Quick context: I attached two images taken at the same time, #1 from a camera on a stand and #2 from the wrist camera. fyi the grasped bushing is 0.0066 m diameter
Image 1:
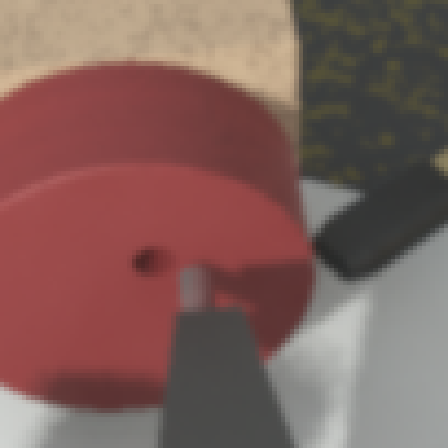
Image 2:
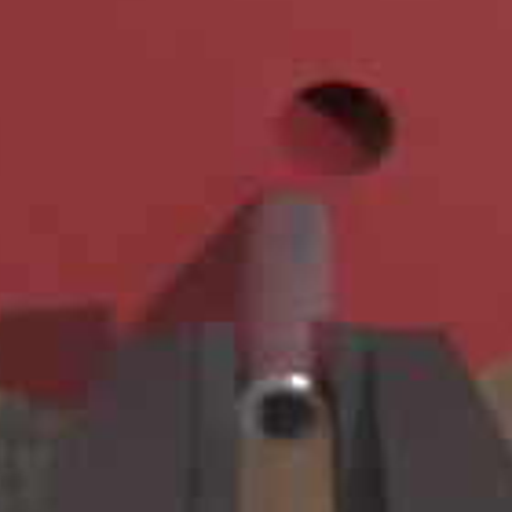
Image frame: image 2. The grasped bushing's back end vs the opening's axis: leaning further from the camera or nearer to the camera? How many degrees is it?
0°
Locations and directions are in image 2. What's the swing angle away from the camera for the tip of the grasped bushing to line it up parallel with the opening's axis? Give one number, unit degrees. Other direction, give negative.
0
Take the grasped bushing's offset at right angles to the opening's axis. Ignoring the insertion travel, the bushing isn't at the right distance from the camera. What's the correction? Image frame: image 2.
Bring it closer to the camera.
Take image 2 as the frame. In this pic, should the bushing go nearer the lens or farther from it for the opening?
Nearer
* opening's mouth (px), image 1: [154, 262]
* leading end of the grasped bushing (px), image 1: [195, 277]
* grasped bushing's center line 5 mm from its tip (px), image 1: [197, 296]
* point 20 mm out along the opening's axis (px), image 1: [162, 341]
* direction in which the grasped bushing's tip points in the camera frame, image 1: [-0.10, -0.67, 0.74]
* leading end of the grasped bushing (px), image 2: [287, 228]
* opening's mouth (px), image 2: [335, 130]
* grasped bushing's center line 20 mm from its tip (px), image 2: [282, 410]
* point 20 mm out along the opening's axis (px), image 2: [337, 304]
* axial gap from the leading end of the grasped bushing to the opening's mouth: 0.0018 m
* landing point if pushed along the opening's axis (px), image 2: [287, 213]
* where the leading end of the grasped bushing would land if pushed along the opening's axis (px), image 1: [194, 270]
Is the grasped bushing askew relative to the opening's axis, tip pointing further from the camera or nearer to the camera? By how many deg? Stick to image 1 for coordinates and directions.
0°
